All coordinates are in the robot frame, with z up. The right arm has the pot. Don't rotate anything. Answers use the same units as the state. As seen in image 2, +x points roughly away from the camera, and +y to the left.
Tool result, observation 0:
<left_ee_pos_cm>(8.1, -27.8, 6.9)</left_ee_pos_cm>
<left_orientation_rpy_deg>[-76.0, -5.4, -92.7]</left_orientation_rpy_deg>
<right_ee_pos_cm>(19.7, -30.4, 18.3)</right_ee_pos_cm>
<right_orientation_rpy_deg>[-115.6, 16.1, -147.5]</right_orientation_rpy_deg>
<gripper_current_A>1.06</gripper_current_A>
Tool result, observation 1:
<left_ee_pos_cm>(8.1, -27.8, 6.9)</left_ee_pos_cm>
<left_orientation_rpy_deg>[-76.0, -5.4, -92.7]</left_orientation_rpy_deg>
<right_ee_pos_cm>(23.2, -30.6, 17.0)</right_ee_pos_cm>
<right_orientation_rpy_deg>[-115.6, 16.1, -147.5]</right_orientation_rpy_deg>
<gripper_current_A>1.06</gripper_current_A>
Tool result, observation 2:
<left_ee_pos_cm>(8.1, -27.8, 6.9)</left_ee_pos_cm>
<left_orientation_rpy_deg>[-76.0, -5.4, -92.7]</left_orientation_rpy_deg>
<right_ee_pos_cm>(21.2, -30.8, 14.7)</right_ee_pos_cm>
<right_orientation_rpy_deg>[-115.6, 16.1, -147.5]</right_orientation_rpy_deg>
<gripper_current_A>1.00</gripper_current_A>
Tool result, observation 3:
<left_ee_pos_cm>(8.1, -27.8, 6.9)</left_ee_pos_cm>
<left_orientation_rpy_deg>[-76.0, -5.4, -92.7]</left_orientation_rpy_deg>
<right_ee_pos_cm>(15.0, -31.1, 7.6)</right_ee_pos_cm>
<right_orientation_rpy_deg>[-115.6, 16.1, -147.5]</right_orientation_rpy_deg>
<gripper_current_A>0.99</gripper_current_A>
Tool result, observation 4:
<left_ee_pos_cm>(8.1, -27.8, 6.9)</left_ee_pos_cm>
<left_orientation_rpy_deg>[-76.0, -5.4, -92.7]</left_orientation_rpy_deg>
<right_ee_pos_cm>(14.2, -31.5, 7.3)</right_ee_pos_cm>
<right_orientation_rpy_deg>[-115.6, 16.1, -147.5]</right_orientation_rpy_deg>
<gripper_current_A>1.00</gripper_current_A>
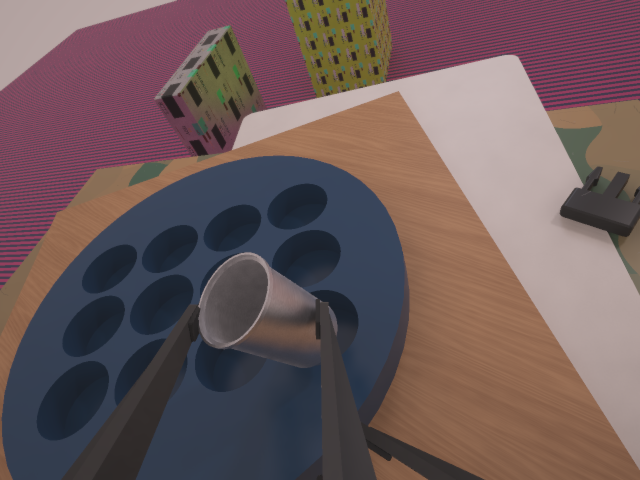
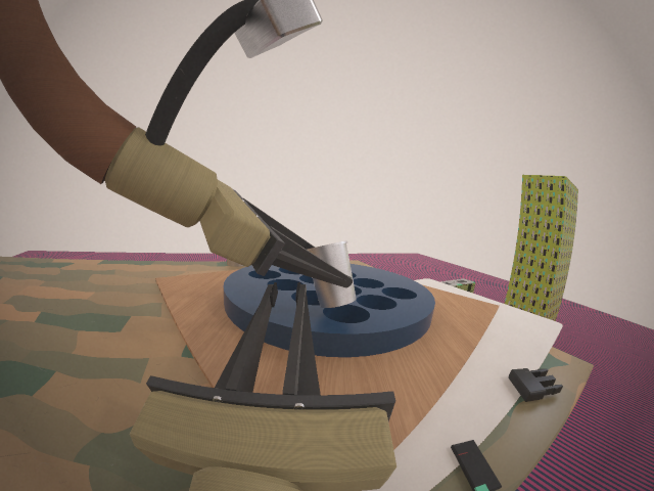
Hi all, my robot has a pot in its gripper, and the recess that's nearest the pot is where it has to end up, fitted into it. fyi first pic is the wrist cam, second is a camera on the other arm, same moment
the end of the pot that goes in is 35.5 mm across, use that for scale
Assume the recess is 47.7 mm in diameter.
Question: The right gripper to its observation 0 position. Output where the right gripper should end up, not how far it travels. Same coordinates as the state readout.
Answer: (19.7, -30.4, 18.3)

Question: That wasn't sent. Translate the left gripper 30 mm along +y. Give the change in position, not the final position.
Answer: (0.0, 3.0, 0.0)
